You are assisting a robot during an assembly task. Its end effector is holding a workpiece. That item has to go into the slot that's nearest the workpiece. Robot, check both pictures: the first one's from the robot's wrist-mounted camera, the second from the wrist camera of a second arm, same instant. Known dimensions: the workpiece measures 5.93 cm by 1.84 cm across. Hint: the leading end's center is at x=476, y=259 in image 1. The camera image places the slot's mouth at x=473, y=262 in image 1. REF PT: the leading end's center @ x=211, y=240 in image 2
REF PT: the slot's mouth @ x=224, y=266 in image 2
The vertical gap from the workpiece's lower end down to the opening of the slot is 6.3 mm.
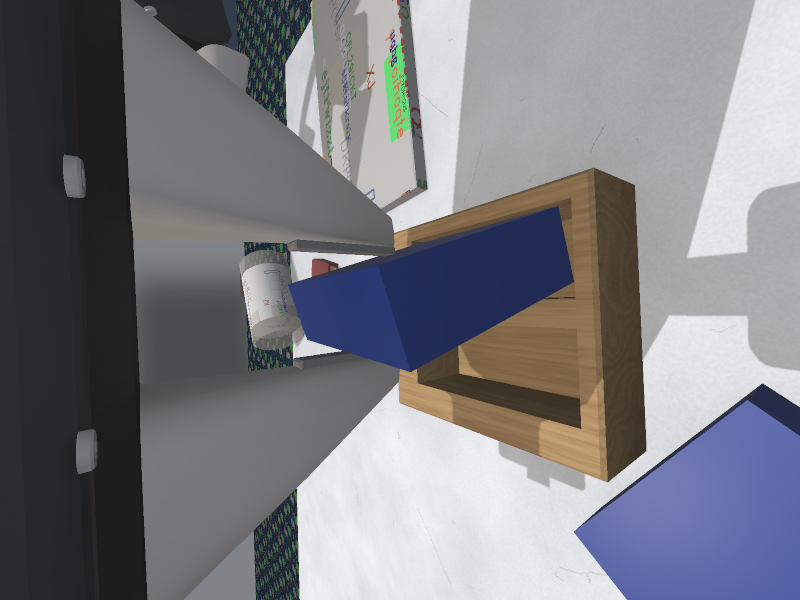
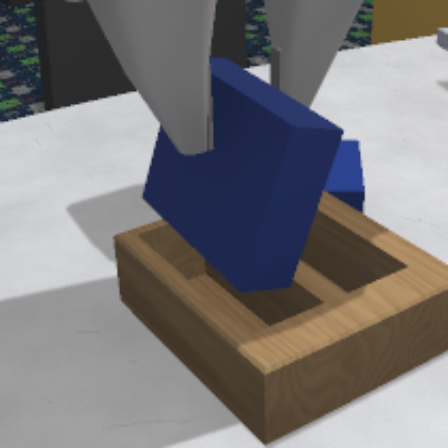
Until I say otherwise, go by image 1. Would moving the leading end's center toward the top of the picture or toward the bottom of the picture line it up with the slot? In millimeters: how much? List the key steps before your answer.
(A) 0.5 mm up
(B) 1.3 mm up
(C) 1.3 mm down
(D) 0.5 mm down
Leading end at x=476, y=259, slot at x=473, y=262
Gap along the axis ≈ 6.3 mm
Pushed straight in, it lands at x=489, y=259
Its miss has a component of 3.9 px toward the top of the picture
Scale that way ≈ 3.05 px/mm
Offset = 3.9 / 3.05 = 1.3 mm
=> C

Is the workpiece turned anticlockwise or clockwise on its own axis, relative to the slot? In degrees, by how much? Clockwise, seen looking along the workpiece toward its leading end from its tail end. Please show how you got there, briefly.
Across its leading end, its midline runs from x=468, y=230 to x=483, y=287
Matched to the slot, that would run from x=468, y=230 to x=483, y=287
So it's rolled about 0°
=> 0°

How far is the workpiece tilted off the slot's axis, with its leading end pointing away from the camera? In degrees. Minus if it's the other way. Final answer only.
-2

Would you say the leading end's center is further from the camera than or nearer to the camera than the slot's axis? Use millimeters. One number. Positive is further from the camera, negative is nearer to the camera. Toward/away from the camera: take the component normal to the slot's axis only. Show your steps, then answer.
Image 1: leading end at x=476, y=259, slot at x=473, y=262
Image 2: leading end at x=211, y=240, slot at x=224, y=266
Let g be the gap along the axis, d the offset away from image 1's camera, and s the offset downward in image 1
s ≈ -1.3 mm
In image 1 it looks -0.6 mm out along the axis: 0.66 g + 0.75 d + 0.01 s = -0.6
In image 2 it looks 8.2 mm out along the axis: 0.85 g - 0.49 d + 0.21 s = 8.2
Solving: g = 6.3 mm, d = -6.3 mm
=> -6.3

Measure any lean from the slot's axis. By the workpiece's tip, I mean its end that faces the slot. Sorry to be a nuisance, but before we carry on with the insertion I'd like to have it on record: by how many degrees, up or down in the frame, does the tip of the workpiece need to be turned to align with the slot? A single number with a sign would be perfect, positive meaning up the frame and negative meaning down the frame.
-17°

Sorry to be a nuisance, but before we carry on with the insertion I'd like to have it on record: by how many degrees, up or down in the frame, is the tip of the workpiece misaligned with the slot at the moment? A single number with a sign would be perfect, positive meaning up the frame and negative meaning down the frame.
+17°
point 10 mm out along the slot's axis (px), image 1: x=452, y=262
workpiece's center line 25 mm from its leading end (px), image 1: x=413, y=283
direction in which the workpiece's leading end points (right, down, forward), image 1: [0.80, -0.33, 0.50]
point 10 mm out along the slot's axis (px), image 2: x=223, y=238
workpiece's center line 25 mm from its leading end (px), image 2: x=232, y=166
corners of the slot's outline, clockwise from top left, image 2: x=136, y=234, x=202, y=212, x=324, y=302, x=251, y=334
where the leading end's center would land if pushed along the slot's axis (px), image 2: x=211, y=257
